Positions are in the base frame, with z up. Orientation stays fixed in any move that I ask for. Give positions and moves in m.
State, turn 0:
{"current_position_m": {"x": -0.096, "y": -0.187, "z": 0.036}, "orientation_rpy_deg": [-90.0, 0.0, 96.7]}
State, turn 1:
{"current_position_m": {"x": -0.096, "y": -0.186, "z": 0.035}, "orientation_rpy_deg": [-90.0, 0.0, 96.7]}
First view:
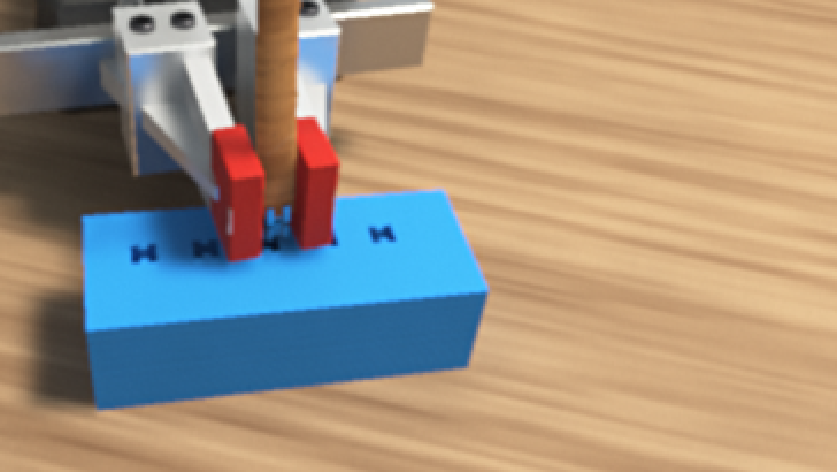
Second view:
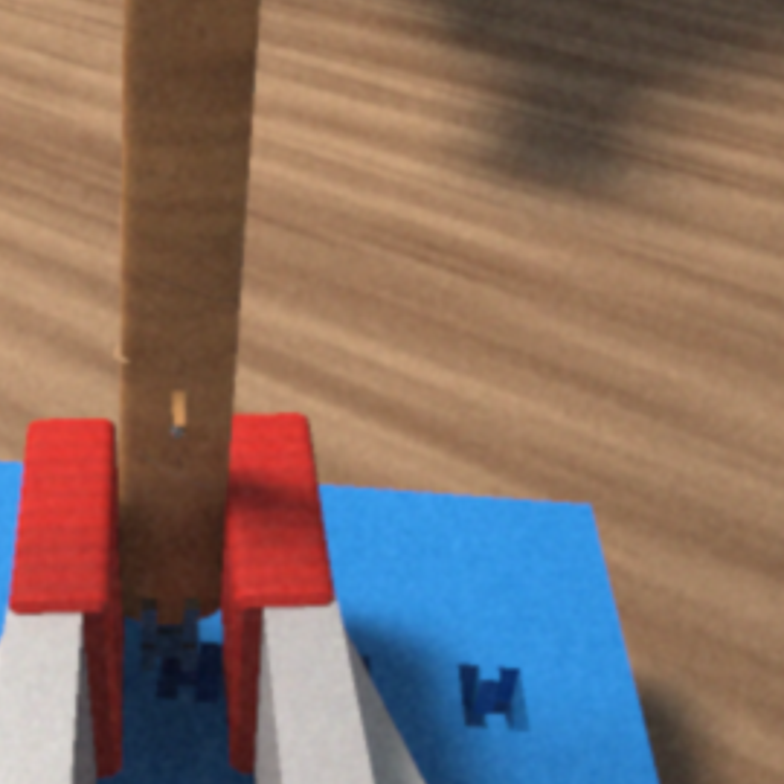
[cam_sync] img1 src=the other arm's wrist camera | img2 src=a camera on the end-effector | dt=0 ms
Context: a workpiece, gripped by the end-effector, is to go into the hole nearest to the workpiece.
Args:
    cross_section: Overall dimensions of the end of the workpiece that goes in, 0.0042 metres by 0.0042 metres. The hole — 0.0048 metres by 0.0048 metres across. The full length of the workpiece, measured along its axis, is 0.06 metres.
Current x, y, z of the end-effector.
{"x": -0.096, "y": -0.186, "z": 0.035}
